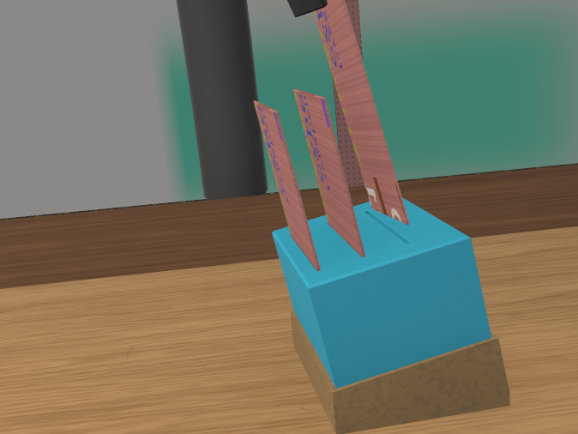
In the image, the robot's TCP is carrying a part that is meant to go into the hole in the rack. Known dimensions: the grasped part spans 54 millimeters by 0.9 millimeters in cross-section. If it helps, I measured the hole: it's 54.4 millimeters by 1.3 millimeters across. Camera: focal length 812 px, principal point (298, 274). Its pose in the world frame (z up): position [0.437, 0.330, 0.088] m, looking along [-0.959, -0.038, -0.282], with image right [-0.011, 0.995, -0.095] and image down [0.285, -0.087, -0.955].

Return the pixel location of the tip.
(389, 215)
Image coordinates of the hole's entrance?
(385, 225)
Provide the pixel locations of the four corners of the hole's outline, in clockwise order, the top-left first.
(365, 211), (368, 210), (409, 241), (405, 242)
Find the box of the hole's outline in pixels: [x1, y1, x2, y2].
[365, 210, 409, 242]
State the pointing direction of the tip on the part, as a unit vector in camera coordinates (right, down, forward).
[0.30, 0.93, 0.20]
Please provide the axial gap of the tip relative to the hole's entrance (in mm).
6 mm
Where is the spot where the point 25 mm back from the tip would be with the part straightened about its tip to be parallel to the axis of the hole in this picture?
(372, 144)
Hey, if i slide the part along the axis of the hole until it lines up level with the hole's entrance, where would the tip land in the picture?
(392, 231)
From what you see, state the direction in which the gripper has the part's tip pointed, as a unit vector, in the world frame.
[0.07, 0.21, -0.97]
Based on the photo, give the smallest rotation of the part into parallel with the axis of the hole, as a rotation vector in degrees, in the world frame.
[-3, 6, 1]
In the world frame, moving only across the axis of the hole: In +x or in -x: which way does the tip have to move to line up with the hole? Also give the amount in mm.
-x, 10 mm
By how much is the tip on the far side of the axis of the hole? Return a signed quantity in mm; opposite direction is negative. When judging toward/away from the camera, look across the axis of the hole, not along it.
-10
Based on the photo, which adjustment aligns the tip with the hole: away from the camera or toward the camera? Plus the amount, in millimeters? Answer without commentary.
away, 10 mm
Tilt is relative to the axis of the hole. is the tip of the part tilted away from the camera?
no
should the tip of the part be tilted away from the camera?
yes
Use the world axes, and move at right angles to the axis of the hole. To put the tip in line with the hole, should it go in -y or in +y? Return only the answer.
-y
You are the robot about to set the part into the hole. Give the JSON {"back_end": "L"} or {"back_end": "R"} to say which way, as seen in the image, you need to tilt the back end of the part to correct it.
{"back_end": "R"}
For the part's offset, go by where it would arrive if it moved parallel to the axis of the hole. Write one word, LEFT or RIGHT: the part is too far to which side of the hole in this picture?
RIGHT
